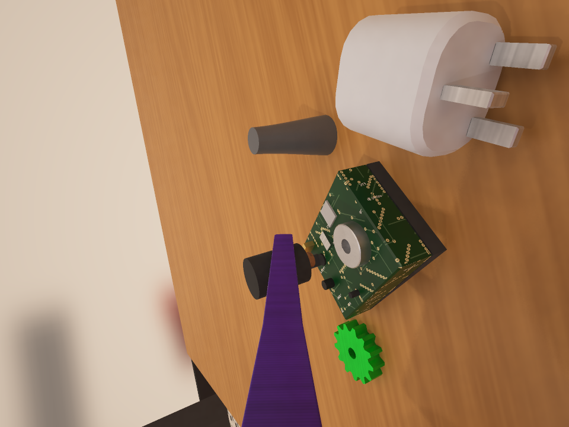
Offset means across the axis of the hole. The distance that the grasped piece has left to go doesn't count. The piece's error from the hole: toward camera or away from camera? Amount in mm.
Toward camera, 3.8 mm.
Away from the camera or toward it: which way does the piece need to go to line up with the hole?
away
